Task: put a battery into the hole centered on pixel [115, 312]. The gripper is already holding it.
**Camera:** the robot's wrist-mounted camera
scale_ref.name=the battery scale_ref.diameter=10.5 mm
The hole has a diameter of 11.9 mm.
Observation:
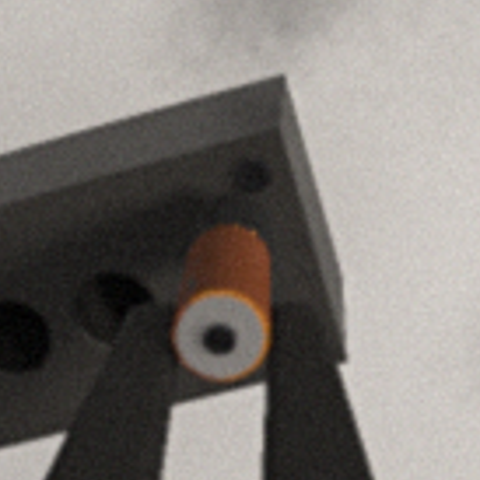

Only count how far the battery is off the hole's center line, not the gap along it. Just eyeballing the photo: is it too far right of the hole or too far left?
It's too far right.
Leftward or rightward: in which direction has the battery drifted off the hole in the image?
Rightward
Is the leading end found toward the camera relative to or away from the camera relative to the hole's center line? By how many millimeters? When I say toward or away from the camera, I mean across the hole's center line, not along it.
Toward, 21.0 mm
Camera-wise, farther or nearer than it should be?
Nearer
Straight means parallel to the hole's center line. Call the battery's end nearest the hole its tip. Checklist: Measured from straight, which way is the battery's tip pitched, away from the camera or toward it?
The tip is pitched 2° away from the camera.
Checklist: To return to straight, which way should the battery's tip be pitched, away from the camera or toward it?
The tip should be pitched 2° toward the camera.
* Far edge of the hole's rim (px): [106, 347]
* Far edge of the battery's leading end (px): [223, 261]
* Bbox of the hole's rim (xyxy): [76, 275, 154, 348]
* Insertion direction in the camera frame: [0.00, -0.37, 0.93]
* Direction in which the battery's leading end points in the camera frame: [-0.02, -0.34, 0.94]
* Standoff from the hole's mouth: 9.9 mm
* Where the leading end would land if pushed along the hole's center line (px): [236, 206]
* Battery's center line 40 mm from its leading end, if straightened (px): [215, 337]
